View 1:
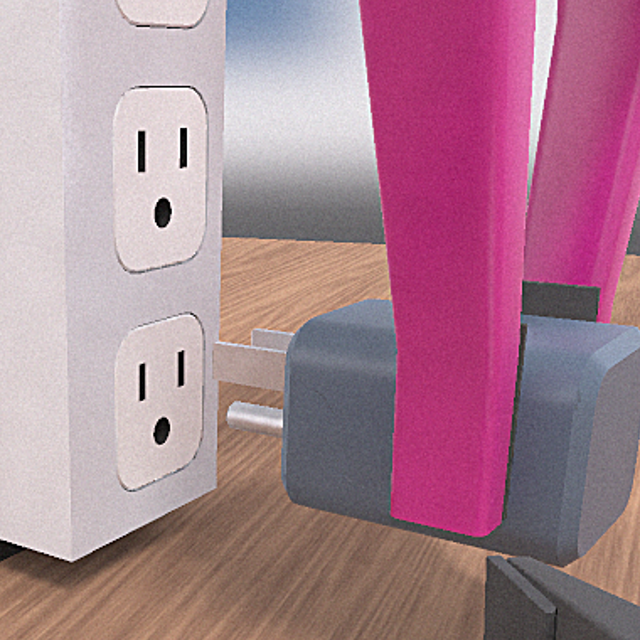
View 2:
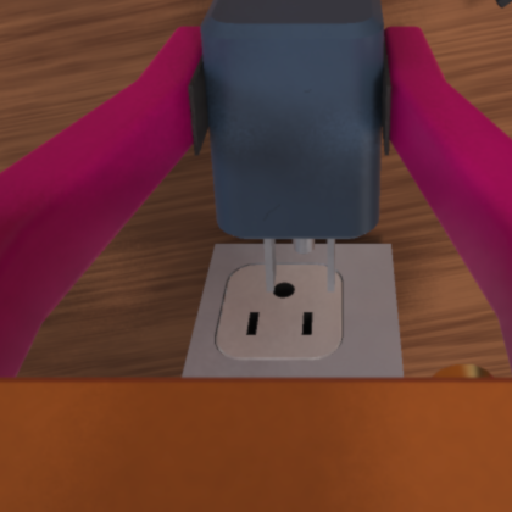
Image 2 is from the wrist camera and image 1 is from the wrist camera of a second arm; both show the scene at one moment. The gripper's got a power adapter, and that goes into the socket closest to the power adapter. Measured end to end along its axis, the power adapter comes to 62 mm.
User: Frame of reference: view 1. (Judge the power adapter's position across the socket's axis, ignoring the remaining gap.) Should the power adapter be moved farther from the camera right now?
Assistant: Yes
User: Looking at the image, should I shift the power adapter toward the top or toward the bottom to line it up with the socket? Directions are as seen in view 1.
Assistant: Shift it toward the bottom of the image.
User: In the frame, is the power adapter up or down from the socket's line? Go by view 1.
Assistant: It's up from the line in the frame.
